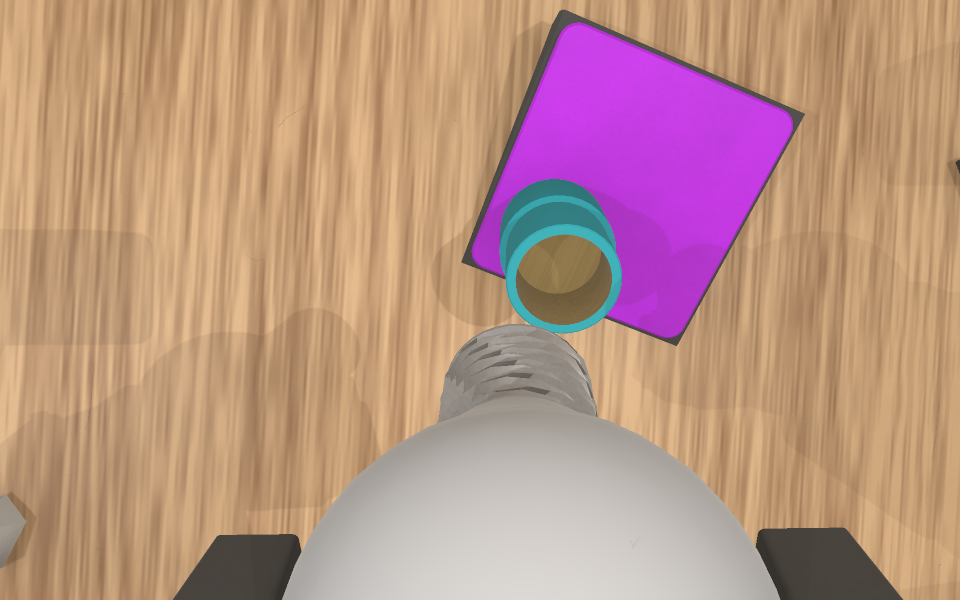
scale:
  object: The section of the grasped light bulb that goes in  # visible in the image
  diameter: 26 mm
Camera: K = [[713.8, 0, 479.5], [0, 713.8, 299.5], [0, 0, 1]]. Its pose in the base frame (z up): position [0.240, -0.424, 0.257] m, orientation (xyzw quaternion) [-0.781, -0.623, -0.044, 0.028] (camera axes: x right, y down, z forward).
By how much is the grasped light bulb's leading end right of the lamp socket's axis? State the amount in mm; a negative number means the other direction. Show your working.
Leading end at (516, 386), lamp socket at (563, 280)
Gap along the axis ≈ 78.4 mm
Pushed straight in, it lands at (513, 253)
Its miss has a component of 46.5 px left
Scale that way ≈ 3.58 px/mm
Offset = 46.5 / 3.58 = 13.0 mm
Answer: -13.0
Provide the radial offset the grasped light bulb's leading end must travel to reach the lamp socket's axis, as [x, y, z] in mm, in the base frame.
[10.5, 12.4, -0.7]
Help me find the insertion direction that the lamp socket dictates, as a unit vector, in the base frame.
[-0.31, 0.21, -0.93]
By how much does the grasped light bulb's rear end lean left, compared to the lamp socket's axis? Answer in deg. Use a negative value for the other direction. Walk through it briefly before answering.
Leading end at (516, 386)
30 mm back along its center line: (521, 493)
If it were straight, that would be at (519, 490)
The difference has a component of 1.3 px right
At about 7.28 px/mm, that's 1.3 / 7.28 = 0.2 mm
Its rear end leans asin(0.2 / 30) = 0° that way
Answer: 0
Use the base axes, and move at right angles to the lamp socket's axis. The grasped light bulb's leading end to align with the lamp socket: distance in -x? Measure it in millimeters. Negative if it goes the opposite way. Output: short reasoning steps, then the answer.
Move right ≈ 13.0 mm, along [0.09, 0.98, 0.19]
Move away from the camera ≈ 9.8 mm, along [0.95, -0.03, -0.32]
x: 13.0 × 0.09 + 9.8 × 0.95 = 10.5 mm
Answer: -10.5
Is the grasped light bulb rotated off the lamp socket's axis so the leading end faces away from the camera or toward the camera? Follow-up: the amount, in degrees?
Toward, 1°
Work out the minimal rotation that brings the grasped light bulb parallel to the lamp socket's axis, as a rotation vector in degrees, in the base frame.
[0, -1, 0]
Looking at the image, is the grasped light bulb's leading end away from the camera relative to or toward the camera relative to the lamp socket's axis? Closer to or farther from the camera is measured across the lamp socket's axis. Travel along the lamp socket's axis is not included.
Toward
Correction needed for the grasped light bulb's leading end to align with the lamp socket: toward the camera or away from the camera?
Away
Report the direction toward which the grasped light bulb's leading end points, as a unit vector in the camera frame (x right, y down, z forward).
[0.03, -0.38, 0.93]
